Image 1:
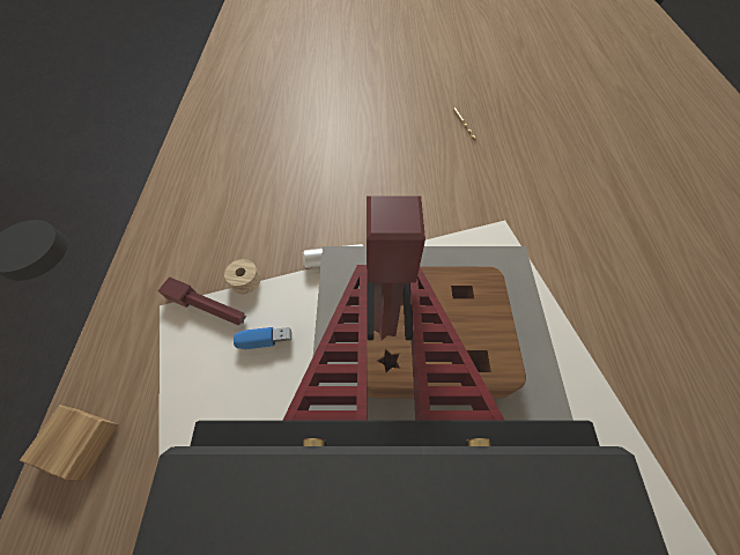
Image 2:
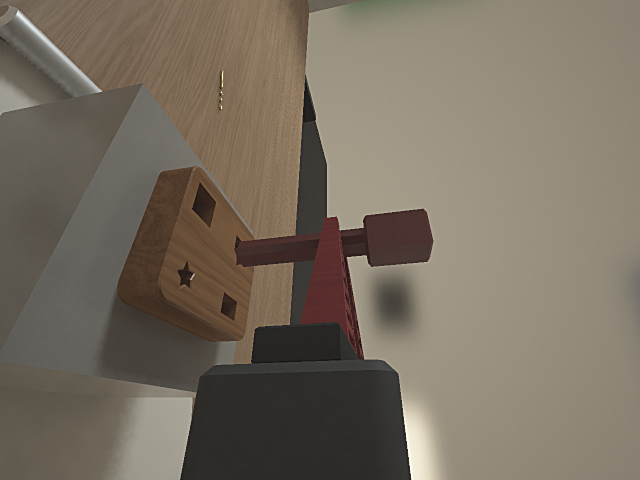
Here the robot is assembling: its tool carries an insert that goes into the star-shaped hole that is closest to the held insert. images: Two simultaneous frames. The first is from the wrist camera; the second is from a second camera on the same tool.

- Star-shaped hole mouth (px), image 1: [389, 360]
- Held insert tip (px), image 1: [385, 329]
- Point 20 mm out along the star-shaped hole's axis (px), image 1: [392, 345]
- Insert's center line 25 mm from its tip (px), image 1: [387, 299]
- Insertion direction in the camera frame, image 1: [0.00, 0.51, 0.86]
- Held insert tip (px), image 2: [239, 254]
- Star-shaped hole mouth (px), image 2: [186, 276]
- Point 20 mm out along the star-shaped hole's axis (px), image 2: [235, 272]
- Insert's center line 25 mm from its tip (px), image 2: [305, 248]
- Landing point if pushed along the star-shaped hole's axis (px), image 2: [185, 259]
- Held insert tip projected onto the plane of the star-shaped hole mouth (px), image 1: [383, 348]
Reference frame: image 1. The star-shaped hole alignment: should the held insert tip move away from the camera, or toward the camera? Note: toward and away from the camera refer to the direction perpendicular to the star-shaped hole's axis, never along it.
Toward
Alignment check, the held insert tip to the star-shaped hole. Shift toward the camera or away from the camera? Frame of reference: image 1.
Toward
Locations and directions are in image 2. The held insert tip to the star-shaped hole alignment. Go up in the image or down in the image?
Down
